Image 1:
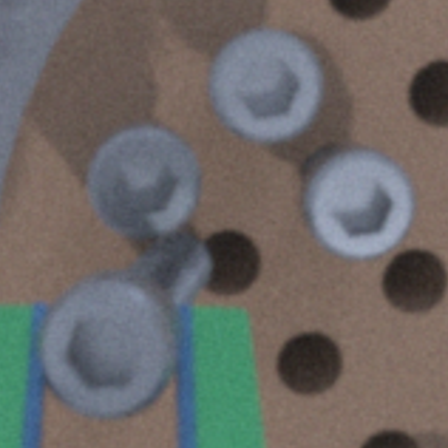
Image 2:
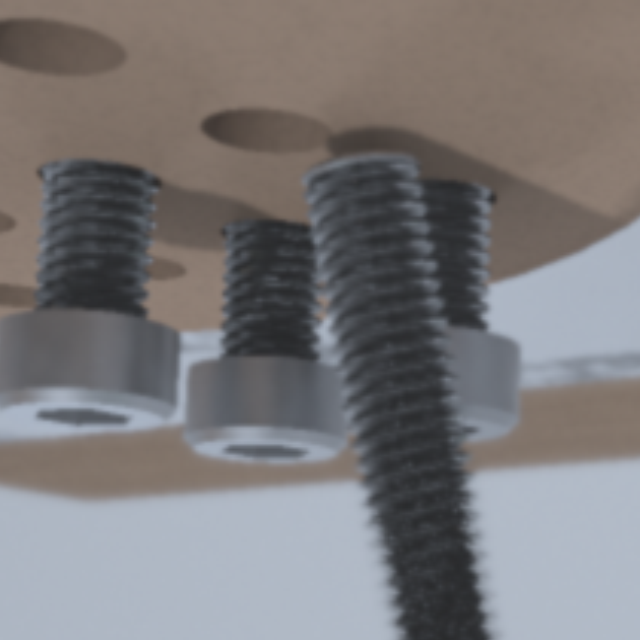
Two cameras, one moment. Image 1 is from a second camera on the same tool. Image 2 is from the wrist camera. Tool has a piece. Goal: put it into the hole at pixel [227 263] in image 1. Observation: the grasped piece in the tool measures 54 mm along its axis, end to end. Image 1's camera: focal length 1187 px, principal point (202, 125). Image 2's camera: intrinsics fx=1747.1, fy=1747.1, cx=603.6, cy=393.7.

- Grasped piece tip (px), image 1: (180, 263)
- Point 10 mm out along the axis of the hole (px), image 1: (233, 280)
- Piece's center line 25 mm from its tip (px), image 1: (150, 297)
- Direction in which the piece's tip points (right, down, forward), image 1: [0.14, -0.06, 0.99]
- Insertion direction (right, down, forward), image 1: [-0.07, -0.14, 0.99]
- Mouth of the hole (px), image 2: (267, 131)
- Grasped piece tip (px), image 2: (359, 166)
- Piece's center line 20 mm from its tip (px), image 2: (403, 405)
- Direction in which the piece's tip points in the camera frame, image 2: [-0.19, -0.98, 0.11]
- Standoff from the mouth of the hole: 2.6 mm
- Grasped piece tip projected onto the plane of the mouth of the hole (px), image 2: (360, 136)
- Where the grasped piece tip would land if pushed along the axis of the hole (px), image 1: (179, 259)

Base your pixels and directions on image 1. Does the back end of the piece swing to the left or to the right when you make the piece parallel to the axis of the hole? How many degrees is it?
Right, 10.2°

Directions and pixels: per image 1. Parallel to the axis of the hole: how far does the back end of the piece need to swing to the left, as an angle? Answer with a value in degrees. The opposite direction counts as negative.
-10.2

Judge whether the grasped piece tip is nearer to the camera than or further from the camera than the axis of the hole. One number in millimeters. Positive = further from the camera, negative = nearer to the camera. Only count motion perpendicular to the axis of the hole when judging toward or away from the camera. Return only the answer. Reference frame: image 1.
-2.6

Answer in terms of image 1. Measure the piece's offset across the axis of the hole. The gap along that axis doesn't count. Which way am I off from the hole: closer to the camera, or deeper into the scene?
Closer to the camera.

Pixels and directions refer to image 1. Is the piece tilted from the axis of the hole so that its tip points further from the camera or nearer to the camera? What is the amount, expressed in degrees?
Further, 7.3°

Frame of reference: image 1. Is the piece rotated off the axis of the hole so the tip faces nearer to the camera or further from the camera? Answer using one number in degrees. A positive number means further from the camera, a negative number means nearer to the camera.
7.3

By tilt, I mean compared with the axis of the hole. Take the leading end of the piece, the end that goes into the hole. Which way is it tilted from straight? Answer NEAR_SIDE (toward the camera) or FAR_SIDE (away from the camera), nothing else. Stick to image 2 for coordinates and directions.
NEAR_SIDE

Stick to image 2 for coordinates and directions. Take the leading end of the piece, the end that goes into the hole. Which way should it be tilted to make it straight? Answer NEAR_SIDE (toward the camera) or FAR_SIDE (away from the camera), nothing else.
FAR_SIDE
